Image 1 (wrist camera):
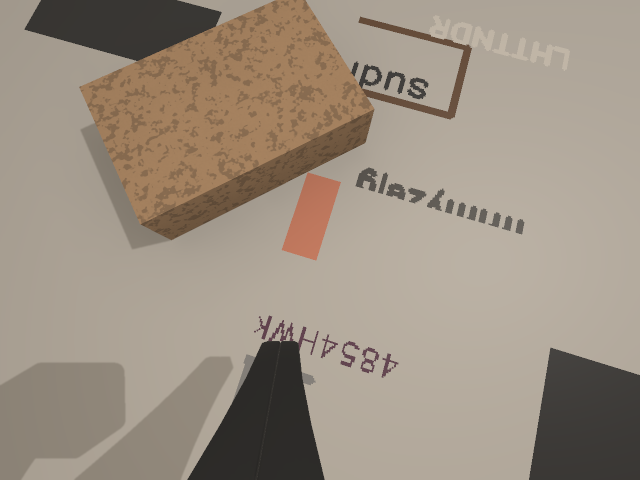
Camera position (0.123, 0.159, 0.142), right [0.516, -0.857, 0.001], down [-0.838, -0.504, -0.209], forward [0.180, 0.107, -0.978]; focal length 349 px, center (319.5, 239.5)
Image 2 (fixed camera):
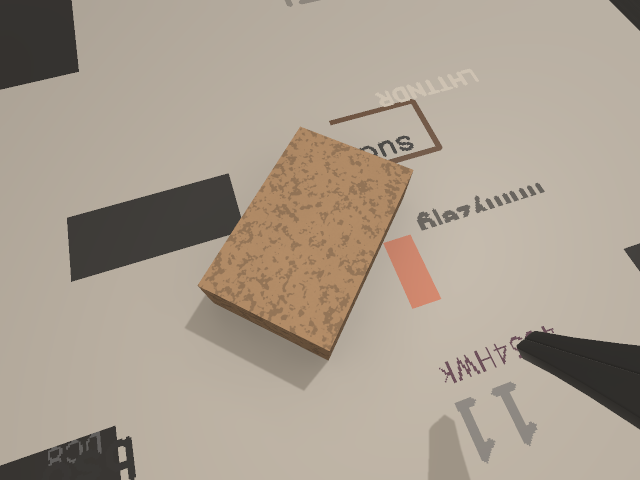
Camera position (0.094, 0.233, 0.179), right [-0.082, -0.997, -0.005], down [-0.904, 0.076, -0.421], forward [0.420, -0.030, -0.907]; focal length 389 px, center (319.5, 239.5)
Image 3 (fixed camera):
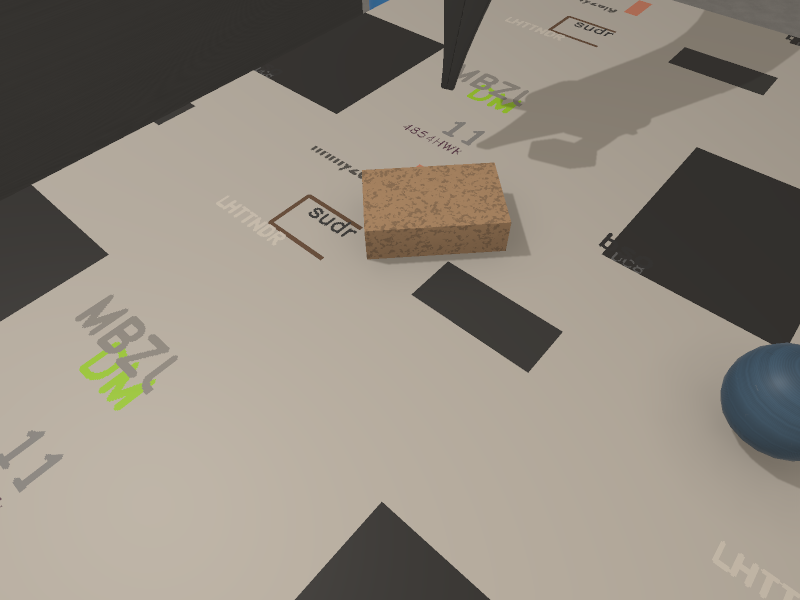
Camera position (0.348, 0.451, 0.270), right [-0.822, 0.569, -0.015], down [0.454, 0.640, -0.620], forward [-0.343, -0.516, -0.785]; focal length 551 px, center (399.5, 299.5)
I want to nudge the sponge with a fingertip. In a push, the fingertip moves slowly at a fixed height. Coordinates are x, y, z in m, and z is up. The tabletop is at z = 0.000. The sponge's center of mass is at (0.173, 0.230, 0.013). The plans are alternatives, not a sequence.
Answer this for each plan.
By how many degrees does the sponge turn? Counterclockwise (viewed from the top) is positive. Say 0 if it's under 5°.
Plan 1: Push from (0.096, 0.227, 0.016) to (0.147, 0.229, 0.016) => 0
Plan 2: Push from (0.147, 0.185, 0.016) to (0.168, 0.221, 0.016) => 0
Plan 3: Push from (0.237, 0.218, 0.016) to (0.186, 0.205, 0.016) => -26
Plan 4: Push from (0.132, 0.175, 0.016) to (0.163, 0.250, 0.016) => -37
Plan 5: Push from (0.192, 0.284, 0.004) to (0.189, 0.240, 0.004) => -16
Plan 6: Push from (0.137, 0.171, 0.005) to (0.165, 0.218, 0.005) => 0
